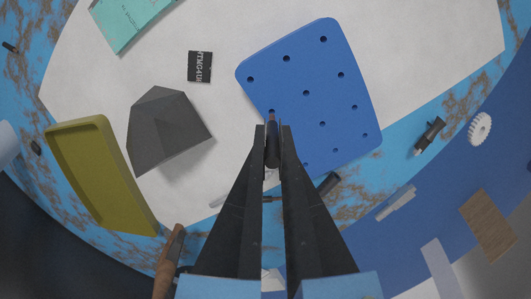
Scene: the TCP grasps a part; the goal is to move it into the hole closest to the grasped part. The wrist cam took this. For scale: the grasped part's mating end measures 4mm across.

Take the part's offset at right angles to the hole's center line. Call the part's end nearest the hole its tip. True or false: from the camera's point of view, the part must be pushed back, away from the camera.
False
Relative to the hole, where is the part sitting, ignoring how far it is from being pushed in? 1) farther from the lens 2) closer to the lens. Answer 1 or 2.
1
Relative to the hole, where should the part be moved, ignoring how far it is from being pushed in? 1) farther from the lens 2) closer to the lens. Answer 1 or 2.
2
